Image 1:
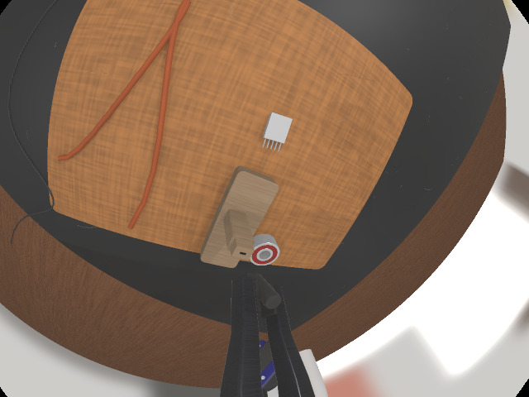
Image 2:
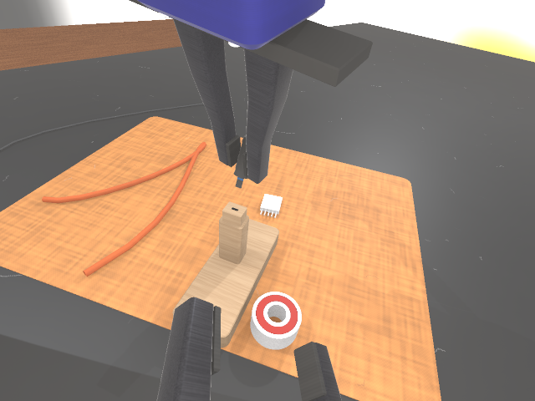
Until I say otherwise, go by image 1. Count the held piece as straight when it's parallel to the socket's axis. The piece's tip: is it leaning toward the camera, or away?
away
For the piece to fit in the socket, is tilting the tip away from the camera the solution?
No
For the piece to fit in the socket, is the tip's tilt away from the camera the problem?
Yes
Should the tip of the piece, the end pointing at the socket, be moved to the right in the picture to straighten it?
Yes
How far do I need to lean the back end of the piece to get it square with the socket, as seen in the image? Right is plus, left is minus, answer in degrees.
-14°
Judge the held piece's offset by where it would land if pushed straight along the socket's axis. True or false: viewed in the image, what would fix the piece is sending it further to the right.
False
